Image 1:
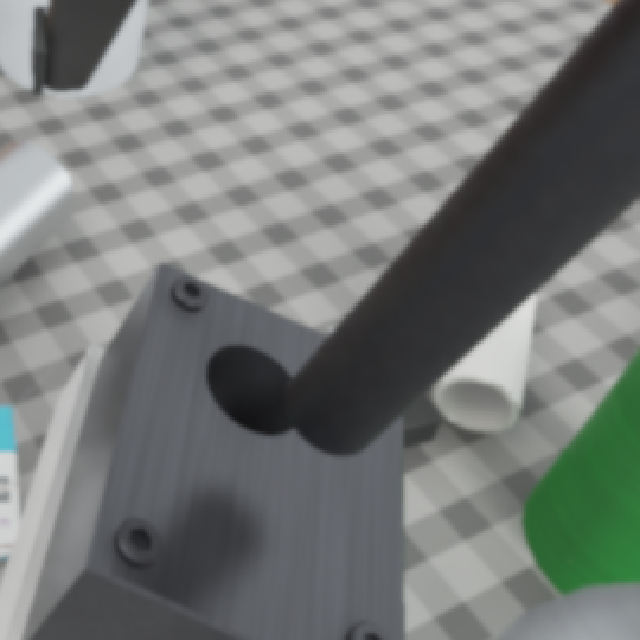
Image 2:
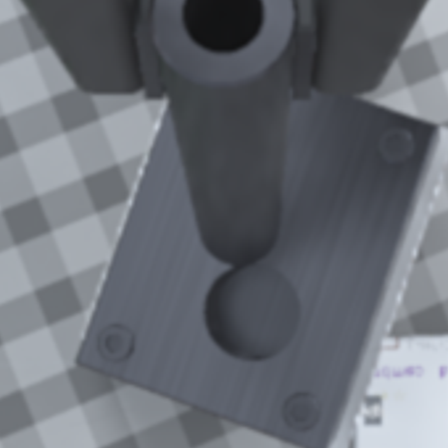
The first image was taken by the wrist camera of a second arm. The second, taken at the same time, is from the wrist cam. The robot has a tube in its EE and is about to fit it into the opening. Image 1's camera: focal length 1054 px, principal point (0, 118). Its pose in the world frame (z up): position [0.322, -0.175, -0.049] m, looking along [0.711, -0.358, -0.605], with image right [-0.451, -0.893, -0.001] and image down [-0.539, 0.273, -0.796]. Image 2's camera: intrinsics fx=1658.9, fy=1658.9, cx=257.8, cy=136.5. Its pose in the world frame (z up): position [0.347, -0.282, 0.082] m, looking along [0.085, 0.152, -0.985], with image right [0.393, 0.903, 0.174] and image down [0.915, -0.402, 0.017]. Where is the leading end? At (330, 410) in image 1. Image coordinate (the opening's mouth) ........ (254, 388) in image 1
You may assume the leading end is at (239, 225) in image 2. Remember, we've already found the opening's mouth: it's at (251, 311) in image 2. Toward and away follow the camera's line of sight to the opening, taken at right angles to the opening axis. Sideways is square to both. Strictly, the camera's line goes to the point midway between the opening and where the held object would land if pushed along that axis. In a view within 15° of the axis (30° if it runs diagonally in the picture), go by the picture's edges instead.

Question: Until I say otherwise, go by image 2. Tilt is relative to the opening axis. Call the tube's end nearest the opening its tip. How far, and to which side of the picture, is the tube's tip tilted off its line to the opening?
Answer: 6° to the left

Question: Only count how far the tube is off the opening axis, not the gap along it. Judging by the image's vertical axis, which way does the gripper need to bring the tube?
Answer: Down

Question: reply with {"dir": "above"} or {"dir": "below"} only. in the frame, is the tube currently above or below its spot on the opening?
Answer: {"dir": "above"}

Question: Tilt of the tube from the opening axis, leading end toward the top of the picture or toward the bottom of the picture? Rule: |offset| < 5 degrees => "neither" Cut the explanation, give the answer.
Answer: Down

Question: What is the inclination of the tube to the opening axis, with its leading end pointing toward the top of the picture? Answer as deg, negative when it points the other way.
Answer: -7

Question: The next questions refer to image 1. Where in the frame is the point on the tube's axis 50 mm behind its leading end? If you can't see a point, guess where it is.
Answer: (549, 184)

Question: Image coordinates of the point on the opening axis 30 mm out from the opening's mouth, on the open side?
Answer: (355, 263)

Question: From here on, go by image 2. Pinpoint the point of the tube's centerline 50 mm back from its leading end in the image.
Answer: (234, 161)

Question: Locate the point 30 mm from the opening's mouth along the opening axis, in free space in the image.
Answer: (227, 316)

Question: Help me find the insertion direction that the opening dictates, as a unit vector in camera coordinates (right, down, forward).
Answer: [0.11, 0.08, 0.99]

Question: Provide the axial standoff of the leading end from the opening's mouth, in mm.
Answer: 15.7 mm

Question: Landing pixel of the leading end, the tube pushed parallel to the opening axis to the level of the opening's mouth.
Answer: (251, 228)

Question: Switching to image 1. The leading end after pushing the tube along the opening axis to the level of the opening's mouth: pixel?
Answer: (275, 470)

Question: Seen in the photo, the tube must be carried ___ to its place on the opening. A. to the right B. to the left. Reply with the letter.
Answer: B

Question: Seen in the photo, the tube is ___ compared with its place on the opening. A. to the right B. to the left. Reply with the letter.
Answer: A

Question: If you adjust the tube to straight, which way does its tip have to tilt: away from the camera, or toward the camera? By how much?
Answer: Toward the camera, 9 degrees

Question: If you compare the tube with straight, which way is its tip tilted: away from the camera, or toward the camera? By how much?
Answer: Away from the camera, 9 degrees
